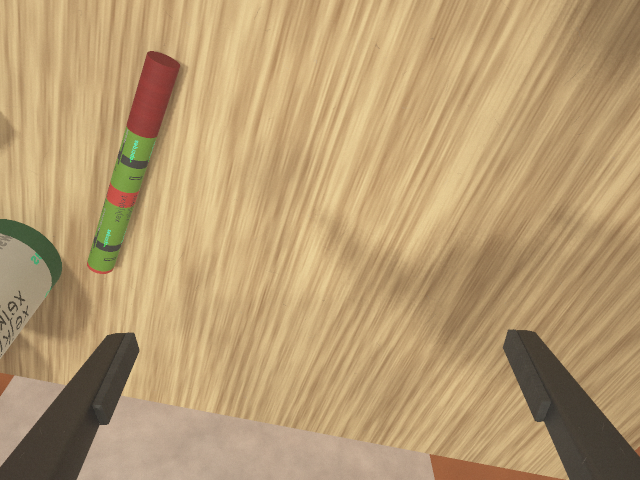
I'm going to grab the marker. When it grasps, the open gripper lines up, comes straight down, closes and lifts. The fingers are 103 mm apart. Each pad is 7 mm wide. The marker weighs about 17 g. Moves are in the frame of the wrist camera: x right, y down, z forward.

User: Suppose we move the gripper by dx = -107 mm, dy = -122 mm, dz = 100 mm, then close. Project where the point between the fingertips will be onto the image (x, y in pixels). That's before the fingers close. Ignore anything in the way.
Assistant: (101, 47)

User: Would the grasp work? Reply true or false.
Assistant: false

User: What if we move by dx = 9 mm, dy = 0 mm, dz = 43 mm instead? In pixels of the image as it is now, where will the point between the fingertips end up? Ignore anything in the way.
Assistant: (344, 315)
